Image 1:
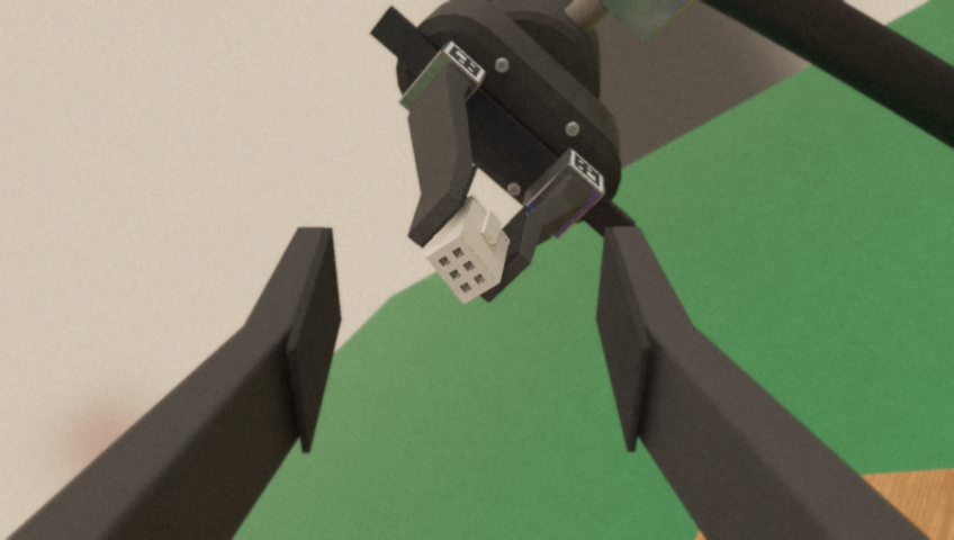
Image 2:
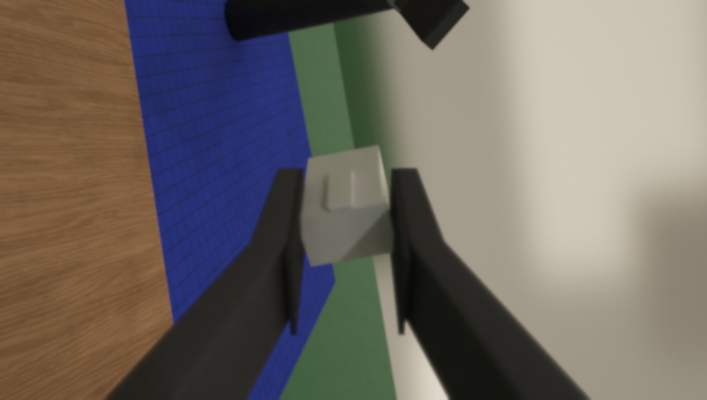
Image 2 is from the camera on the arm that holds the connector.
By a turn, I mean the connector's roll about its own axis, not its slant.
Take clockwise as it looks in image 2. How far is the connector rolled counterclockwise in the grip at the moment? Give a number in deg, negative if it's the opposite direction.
12
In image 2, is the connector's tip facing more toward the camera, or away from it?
Away
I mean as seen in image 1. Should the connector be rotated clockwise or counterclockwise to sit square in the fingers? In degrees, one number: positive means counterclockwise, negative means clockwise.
12
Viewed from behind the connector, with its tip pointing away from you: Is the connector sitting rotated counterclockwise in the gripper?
Yes
